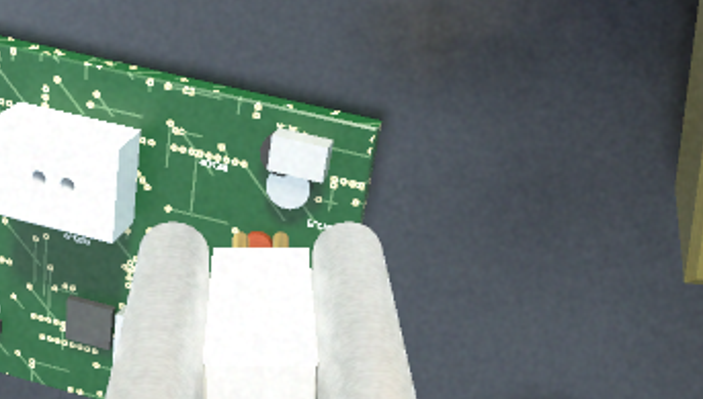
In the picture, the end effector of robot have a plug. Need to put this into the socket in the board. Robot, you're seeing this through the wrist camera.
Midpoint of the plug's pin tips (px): (260, 239)
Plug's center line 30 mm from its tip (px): (260, 358)
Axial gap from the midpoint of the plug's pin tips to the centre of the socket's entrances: 32.7 mm
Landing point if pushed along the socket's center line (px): (320, 154)
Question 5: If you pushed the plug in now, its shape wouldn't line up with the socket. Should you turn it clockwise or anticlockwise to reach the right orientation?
Turn it clockwise.
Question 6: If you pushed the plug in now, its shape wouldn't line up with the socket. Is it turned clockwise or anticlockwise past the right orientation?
It's turned anticlockwise past it.
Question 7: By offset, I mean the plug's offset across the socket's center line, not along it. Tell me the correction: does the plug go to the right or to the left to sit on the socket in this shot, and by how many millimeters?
To the left, 45.1 millimeters
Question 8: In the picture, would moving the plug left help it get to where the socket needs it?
Yes
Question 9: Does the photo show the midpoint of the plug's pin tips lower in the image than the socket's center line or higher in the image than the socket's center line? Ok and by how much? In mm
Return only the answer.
Higher, 9.5 mm
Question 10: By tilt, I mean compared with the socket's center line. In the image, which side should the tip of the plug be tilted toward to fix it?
Right
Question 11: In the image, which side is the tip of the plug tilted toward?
Left
